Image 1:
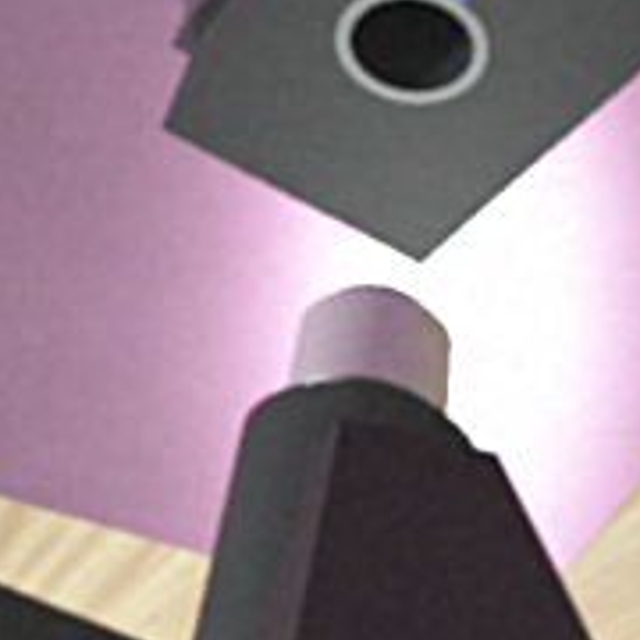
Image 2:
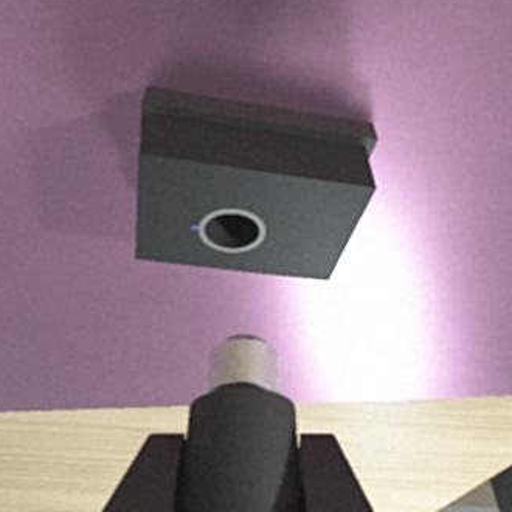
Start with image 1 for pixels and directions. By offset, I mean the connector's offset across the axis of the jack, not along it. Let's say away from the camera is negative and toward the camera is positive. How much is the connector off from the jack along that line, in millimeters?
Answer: -5.3 mm

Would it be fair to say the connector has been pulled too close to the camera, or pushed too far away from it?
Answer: pushed

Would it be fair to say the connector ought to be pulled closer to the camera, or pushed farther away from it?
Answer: pulled
